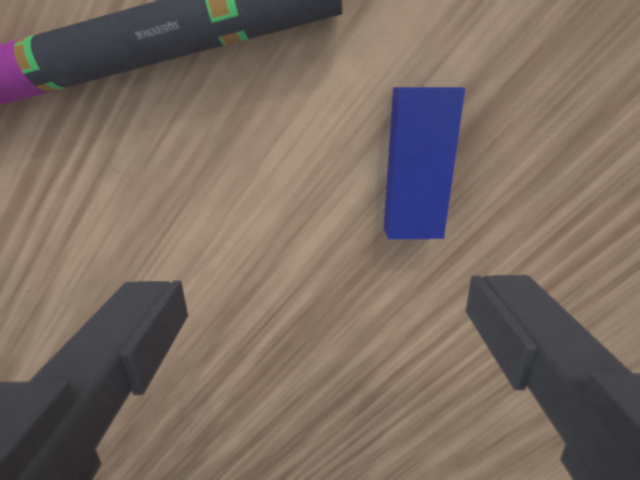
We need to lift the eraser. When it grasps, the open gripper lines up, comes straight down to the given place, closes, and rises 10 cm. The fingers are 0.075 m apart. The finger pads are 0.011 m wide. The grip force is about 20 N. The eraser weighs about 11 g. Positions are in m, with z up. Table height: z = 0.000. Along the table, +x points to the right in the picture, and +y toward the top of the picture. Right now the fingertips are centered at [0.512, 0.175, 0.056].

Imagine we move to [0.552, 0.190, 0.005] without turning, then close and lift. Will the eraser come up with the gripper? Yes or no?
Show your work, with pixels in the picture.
Open fingertips: [332, 190] and [531, 186]
Their height above the table: 0.005 m
Way in: clear.
The fingers overlap it by 0.007 m from their tips.
Width at the pads: 0.021 m
Once gripped, the pads press on it head-on.
Weight: about 11 g
Center of mass: [419, 166], 0.009 m horizontally from the middle of where it's gripped
The pads can hold that.
Answer: Yes
